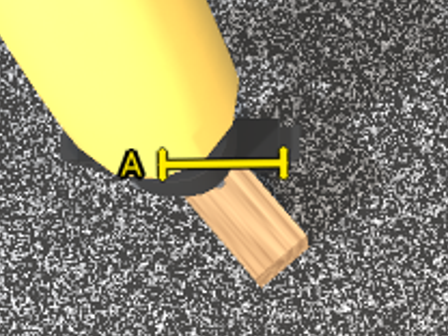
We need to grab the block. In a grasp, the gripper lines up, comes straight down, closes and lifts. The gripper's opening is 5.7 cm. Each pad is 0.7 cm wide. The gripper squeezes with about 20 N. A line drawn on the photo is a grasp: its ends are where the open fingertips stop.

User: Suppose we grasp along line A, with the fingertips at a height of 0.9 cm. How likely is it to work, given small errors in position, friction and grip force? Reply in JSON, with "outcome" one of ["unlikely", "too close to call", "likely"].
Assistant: {"outcome": "unlikely"}
